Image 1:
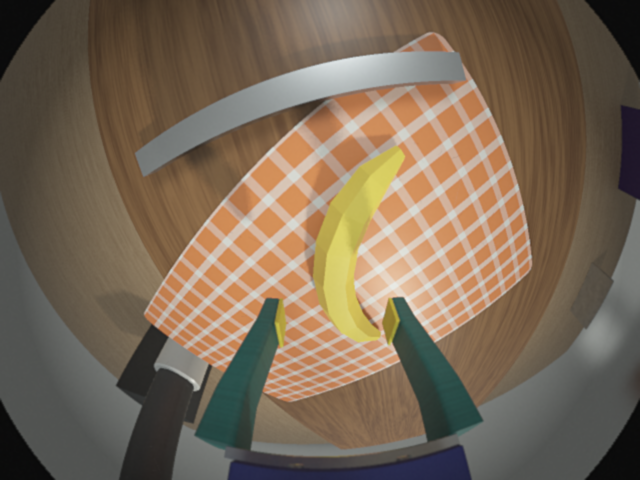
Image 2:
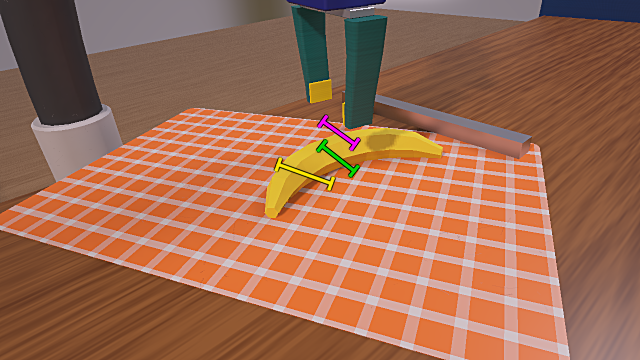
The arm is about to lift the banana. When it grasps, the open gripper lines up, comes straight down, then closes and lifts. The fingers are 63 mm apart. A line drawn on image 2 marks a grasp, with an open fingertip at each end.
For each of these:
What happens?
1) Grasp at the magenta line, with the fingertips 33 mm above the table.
The fingers miss it, and close on air.
